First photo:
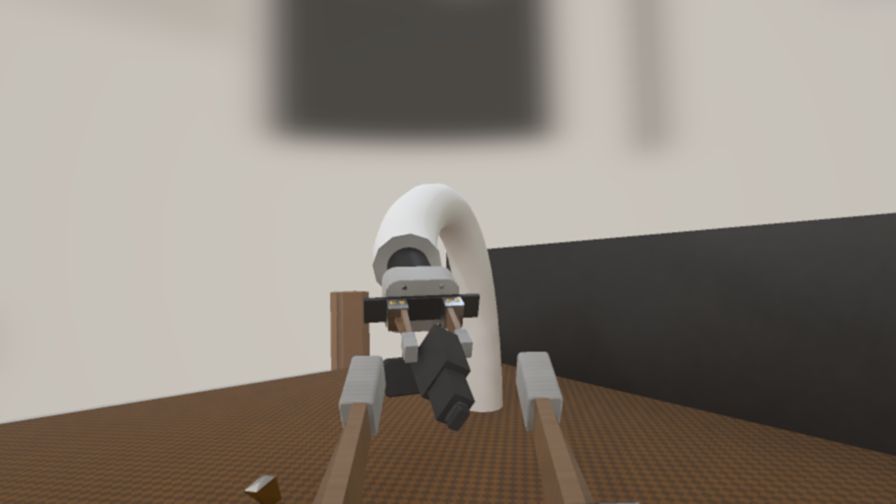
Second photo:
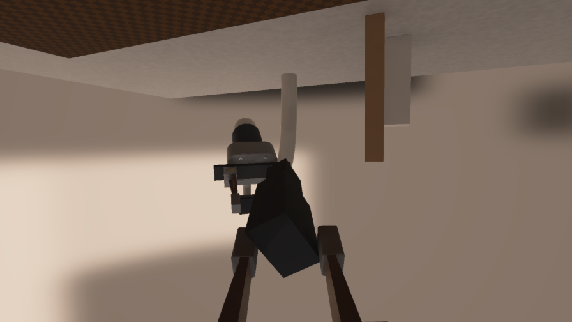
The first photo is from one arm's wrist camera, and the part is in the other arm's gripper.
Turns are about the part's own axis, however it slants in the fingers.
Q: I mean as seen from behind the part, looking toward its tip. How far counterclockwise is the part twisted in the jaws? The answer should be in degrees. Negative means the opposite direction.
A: 30
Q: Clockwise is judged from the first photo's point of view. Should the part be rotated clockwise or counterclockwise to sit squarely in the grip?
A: Counterclockwise
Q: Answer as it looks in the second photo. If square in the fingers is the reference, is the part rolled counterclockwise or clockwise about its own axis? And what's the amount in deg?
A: 30° counterclockwise
